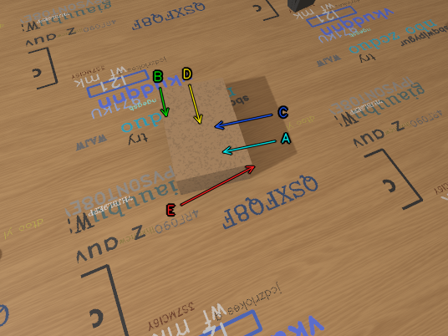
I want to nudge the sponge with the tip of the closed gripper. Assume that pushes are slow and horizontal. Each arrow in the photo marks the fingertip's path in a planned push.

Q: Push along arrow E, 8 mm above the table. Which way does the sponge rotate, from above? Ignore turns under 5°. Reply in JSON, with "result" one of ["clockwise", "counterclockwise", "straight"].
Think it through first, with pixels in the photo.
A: The push goes from [181, 204] to [253, 166].
In the photo, it goes mostly right.
The center of mass is at [202, 133]. Projected to the push's height, it's at [203, 137].
The push's line passes below the center of mass.
Pushing right, below the center of mass, turns it counterclockwise.
Answer: {"result": "counterclockwise"}
